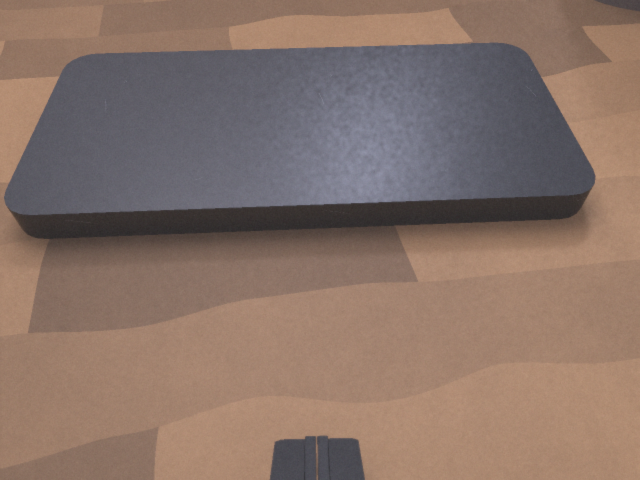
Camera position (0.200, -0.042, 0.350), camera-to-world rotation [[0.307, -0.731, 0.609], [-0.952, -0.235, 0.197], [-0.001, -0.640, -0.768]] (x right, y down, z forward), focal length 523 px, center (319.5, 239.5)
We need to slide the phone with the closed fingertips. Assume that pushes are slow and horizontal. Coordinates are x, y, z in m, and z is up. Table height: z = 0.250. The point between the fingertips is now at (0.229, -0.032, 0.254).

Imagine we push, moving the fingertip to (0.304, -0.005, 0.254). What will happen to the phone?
It slides along with almost no turn.

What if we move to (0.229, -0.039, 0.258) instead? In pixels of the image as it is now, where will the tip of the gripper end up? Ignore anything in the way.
(353, 459)

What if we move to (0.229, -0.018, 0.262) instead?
(237, 414)

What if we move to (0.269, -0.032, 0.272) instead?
(379, 225)
